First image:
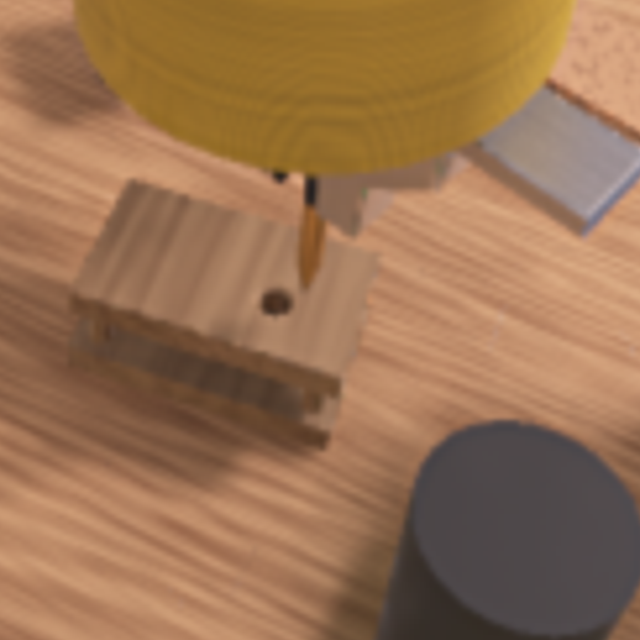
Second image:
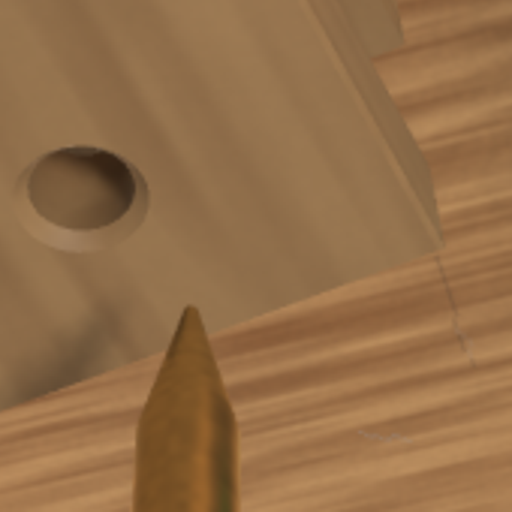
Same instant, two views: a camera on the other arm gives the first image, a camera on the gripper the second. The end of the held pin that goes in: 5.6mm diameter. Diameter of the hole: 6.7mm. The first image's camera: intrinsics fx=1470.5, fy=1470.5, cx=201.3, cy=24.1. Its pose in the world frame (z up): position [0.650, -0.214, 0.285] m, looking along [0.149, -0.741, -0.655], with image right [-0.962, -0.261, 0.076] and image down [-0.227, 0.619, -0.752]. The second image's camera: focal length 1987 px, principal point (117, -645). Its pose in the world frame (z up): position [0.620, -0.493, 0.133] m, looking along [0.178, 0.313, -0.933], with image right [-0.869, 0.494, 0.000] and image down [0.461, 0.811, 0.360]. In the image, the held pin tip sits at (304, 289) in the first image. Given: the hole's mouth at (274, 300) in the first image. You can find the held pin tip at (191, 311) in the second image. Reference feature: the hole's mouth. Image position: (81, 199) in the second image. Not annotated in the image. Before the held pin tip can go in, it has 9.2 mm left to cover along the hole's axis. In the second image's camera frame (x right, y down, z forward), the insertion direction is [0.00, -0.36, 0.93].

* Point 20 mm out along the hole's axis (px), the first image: (285, 239)
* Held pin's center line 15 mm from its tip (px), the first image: (312, 238)
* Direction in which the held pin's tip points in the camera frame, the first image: [-0.06, 0.79, 0.61]
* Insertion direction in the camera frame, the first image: [-0.08, 0.75, 0.65]
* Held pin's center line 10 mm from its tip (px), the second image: (187, 460)
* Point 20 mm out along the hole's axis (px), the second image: (74, 488)
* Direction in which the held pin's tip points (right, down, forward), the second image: [0.05, -0.33, 0.94]
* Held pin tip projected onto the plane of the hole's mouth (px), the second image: (185, 190)
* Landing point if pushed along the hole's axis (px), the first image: (299, 317)

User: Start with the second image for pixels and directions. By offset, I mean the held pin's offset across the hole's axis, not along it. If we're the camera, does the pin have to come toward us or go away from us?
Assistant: away from us

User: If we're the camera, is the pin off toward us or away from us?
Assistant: toward us

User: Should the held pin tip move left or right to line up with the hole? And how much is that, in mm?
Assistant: Left, 6.5 mm

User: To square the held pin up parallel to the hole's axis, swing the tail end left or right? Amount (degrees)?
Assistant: Right, 3 degrees

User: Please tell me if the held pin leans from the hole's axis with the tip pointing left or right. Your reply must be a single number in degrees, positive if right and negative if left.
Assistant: 3
